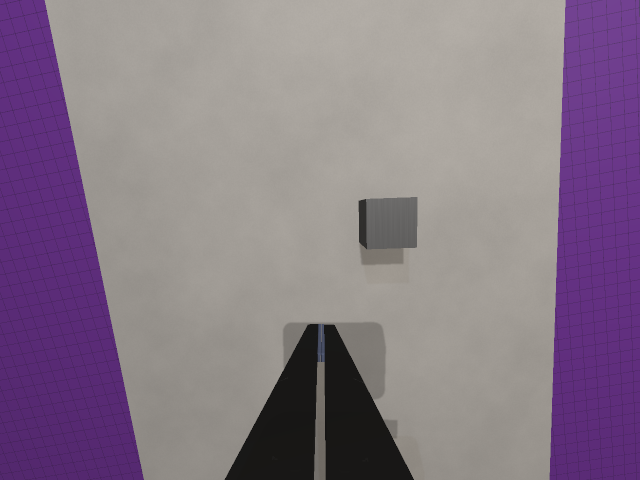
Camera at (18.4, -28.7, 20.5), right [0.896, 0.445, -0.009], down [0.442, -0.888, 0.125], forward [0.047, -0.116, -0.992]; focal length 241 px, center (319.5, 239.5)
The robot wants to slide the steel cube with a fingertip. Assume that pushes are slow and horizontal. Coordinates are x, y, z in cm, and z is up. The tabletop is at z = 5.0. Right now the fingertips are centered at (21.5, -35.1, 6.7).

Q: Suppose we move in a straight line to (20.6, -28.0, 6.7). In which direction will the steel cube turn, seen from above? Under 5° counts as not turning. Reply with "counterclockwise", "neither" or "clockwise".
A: clockwise

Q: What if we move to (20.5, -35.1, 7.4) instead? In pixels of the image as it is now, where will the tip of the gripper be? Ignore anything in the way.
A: (305, 325)

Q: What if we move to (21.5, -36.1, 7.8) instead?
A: (313, 351)

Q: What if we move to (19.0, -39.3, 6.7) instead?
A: (255, 368)
